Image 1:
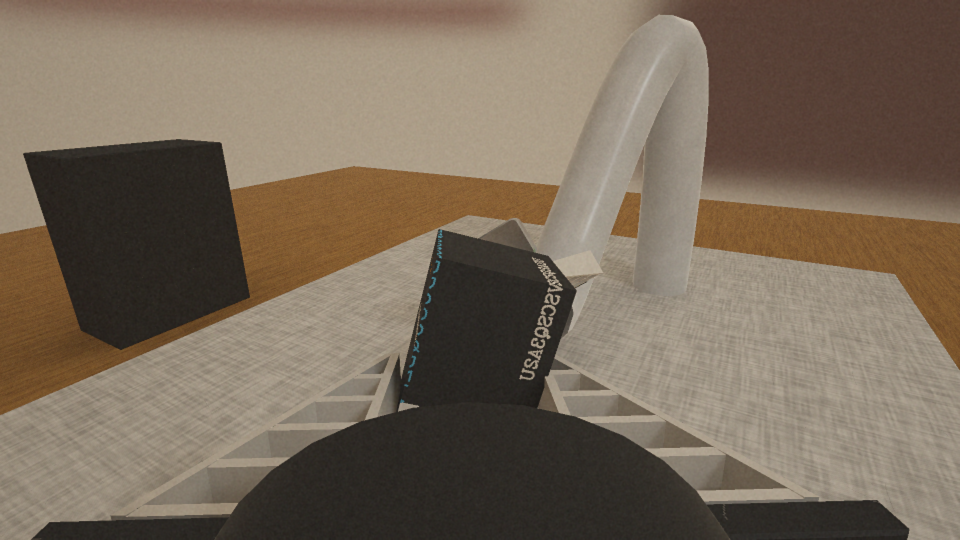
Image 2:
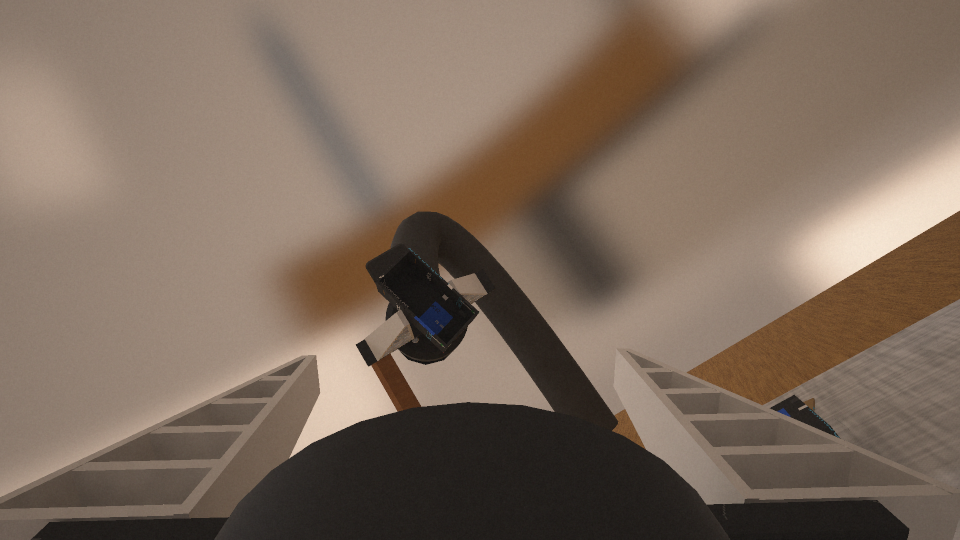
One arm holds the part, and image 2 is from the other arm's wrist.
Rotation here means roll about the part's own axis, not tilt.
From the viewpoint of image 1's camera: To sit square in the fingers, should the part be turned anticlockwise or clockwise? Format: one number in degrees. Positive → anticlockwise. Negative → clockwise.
16
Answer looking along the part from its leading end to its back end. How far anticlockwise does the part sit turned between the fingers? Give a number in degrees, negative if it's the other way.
16
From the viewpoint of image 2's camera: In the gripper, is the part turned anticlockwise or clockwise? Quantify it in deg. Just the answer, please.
Anticlockwise, 16 degrees
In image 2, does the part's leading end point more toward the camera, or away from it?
Toward
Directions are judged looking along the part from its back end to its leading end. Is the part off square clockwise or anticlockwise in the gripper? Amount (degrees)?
Clockwise, 16 degrees
